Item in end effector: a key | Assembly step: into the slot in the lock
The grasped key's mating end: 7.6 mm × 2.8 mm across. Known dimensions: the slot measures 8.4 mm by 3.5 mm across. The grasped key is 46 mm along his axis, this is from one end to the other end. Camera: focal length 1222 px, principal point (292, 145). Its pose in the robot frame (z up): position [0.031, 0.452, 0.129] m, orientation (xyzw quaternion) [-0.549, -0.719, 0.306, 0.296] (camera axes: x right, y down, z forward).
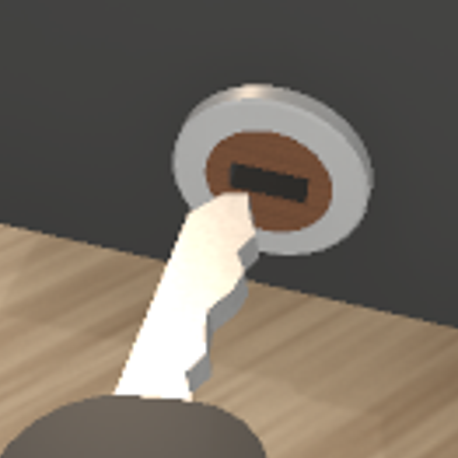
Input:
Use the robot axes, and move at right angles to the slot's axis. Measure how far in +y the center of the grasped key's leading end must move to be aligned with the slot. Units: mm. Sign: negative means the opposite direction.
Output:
0.5
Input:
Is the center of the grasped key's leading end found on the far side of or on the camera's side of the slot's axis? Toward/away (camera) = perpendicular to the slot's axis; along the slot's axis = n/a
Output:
Camera's side
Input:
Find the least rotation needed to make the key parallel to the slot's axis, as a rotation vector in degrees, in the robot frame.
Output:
[0, 0, -1]
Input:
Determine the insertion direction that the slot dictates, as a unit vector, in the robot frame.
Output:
[-1.00, 0.00, 0.00]
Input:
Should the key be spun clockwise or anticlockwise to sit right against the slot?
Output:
clockwise
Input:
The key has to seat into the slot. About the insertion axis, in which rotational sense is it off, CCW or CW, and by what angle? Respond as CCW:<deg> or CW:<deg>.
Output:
CCW:12.2
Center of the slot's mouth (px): (268, 182)
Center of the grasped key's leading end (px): (239, 205)
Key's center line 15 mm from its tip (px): (196, 322)
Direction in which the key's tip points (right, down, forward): [0.21, -0.61, 0.76]
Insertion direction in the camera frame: [0.22, -0.61, 0.76]
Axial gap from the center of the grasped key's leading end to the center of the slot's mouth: 11.6 mm
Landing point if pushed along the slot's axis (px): (268, 129)
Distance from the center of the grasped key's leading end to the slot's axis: 6.9 mm
